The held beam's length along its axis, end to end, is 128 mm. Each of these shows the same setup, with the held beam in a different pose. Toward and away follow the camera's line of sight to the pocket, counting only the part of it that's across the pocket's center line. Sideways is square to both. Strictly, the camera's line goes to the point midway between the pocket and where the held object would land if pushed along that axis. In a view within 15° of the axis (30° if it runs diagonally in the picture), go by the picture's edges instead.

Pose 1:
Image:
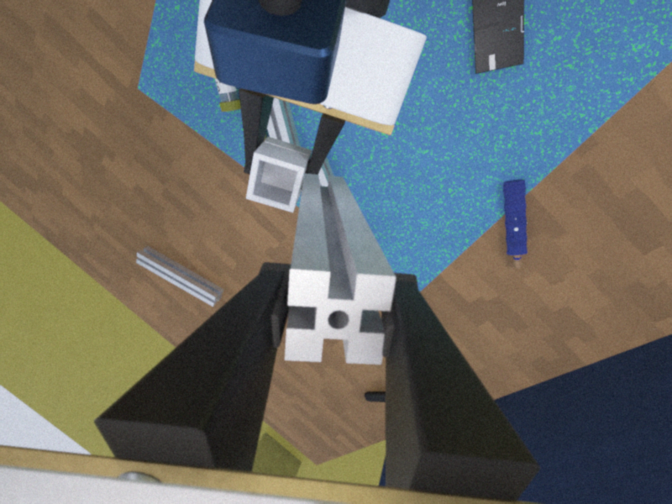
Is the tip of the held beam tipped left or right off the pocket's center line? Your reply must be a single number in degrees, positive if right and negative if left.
-2

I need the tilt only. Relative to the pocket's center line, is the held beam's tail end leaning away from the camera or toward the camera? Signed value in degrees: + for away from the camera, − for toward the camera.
-14
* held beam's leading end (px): (322, 194)
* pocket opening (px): (274, 183)

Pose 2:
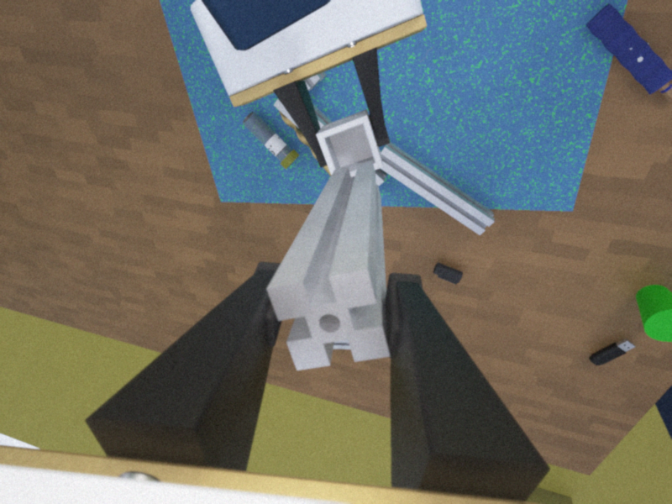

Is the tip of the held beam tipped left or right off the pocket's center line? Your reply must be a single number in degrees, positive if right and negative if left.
1

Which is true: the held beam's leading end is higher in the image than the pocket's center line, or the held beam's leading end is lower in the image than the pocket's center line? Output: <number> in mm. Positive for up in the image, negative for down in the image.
-14.6

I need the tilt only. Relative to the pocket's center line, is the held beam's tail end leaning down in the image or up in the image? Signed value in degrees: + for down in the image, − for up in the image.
-4
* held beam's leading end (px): (357, 184)
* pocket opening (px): (350, 151)

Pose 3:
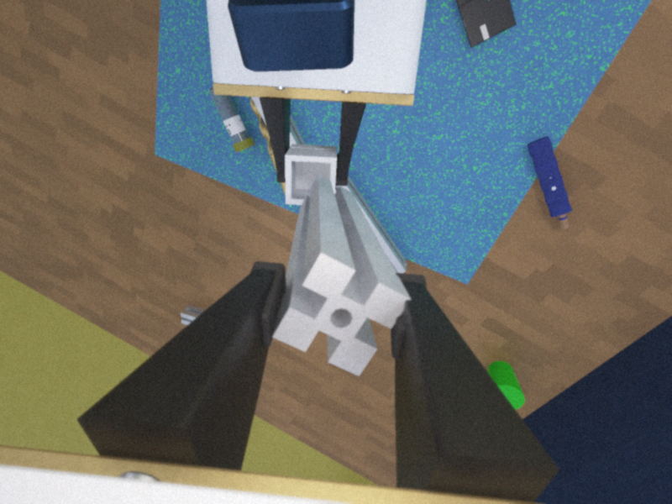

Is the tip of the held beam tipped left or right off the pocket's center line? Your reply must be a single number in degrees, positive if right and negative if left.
-2

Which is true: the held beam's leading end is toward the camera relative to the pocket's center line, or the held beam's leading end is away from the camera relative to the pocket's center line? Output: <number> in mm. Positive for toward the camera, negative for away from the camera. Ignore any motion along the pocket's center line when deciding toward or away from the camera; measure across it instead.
-3.7

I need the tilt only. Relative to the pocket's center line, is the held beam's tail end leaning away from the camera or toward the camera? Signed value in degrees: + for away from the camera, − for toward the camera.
-9
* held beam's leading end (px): (325, 200)
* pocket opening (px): (310, 181)

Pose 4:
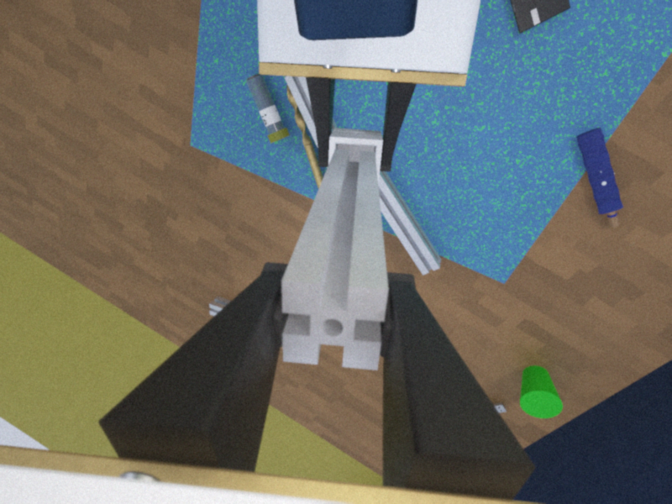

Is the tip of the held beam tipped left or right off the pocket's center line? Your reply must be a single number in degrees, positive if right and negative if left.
0

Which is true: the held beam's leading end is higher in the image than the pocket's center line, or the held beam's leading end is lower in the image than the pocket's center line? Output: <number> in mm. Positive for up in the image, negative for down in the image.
0.0

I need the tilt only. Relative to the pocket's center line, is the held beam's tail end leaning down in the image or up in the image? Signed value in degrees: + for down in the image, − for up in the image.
0
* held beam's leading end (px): (353, 170)
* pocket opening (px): (354, 165)

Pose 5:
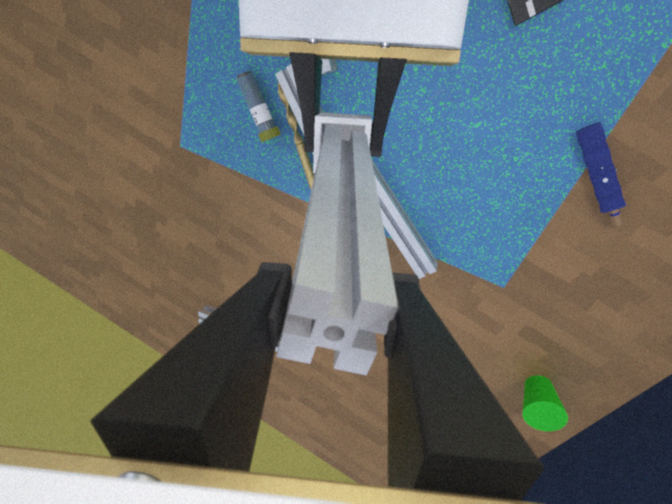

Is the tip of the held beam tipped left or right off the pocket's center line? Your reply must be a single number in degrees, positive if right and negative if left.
-3

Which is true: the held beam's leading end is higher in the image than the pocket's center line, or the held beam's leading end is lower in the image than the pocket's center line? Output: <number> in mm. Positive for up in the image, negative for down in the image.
-0.1

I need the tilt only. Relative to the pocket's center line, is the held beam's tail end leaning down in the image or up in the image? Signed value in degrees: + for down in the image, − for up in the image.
8
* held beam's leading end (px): (341, 148)
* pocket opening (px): (341, 147)

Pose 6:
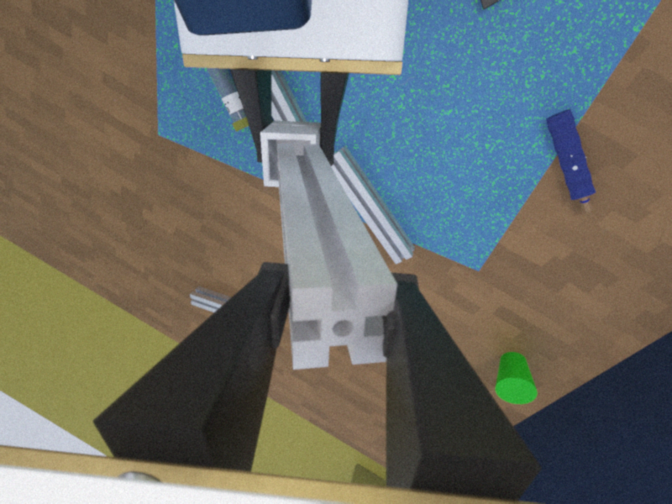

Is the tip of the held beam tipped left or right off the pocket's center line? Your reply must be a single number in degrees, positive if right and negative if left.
-14

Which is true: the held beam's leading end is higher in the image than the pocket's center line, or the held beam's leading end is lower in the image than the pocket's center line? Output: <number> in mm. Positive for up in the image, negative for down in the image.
-0.1

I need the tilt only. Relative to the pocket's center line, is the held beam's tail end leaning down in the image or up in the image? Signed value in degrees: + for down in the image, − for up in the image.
-1
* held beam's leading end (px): (298, 164)
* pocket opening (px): (289, 161)

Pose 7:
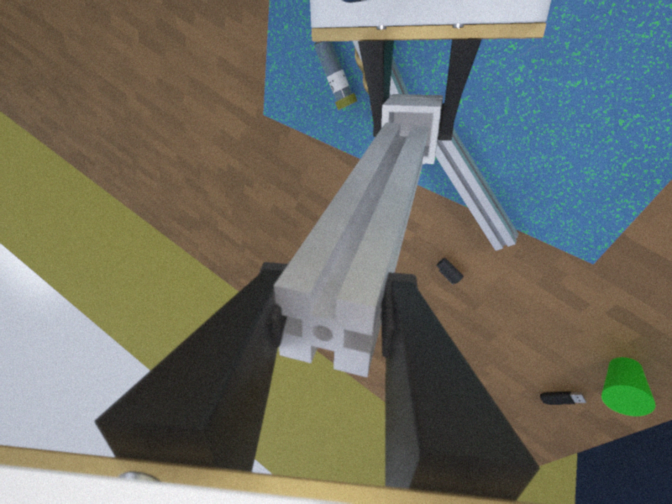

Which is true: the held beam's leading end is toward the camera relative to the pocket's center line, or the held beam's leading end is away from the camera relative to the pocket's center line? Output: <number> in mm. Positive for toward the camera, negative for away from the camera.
-2.3

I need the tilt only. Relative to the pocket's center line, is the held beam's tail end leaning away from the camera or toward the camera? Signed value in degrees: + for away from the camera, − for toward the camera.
1
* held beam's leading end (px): (404, 145)
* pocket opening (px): (408, 135)

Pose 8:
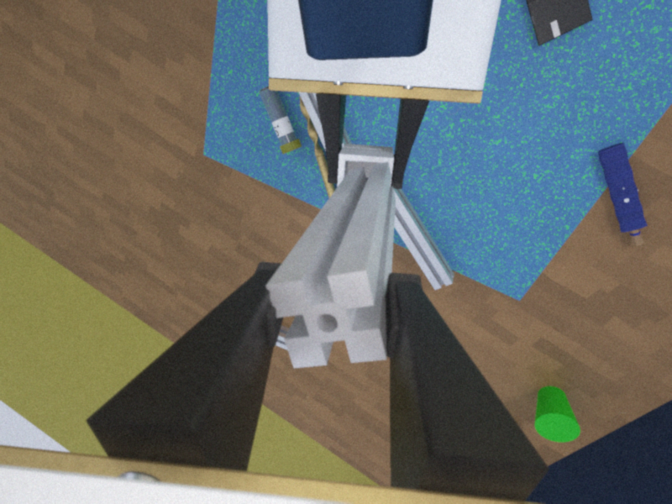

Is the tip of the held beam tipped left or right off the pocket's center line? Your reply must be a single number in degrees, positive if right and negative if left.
3

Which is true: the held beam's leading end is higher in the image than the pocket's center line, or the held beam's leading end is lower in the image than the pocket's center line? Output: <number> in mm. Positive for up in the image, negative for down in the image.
-0.2

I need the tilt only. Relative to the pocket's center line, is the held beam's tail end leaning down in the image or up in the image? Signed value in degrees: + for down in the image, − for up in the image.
-3
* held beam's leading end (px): (372, 185)
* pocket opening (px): (363, 182)
